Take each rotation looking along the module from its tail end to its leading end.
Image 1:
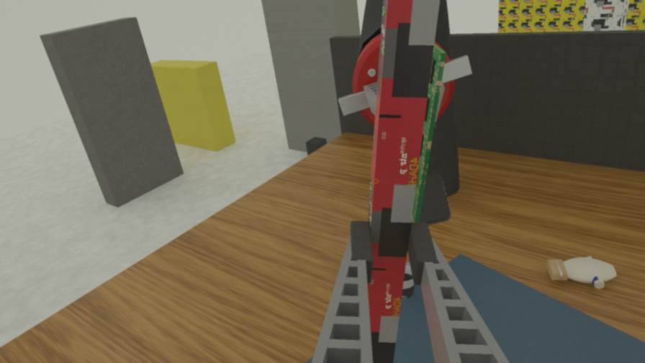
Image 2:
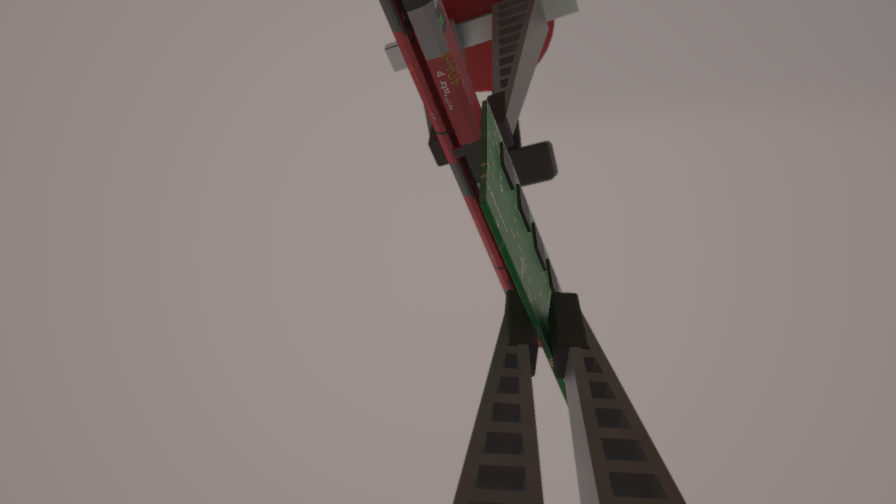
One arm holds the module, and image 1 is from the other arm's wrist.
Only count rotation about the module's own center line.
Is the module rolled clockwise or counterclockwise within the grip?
counterclockwise
